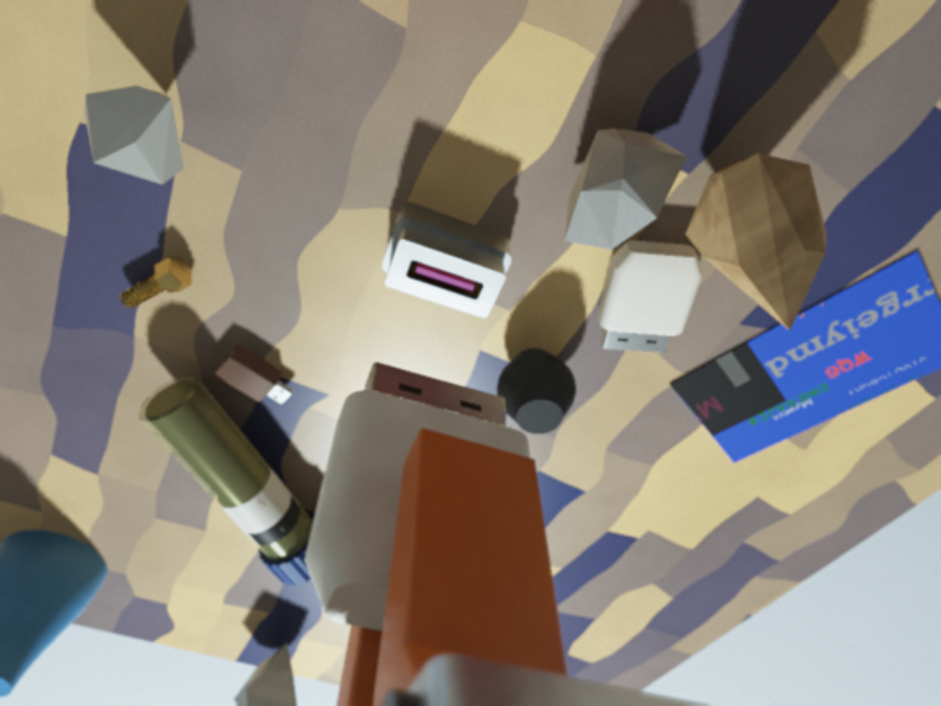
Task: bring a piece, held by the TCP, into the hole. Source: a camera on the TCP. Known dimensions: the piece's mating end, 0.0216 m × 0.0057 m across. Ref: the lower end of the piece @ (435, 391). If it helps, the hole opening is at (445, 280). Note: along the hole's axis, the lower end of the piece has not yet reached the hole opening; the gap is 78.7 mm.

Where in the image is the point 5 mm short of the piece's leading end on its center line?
(434, 413)
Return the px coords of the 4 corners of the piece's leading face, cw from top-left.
(373, 359), (506, 396), (492, 421), (363, 386)
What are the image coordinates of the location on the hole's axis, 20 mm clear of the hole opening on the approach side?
(441, 319)
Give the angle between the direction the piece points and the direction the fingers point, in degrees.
2
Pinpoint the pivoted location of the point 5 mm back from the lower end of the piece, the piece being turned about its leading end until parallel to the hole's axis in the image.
(434, 413)
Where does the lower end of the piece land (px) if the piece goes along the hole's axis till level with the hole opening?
(452, 193)
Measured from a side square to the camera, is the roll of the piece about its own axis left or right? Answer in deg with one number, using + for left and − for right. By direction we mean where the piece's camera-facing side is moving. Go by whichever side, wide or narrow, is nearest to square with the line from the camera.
-17
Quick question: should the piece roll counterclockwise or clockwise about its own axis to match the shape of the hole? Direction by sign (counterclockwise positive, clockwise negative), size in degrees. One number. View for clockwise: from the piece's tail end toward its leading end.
0
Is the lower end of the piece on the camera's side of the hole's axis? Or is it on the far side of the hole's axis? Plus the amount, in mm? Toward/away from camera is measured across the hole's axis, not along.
26 mm to the camera's side
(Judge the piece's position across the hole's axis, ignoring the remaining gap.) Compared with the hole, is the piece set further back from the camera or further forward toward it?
Further forward
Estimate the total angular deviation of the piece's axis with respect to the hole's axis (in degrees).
2
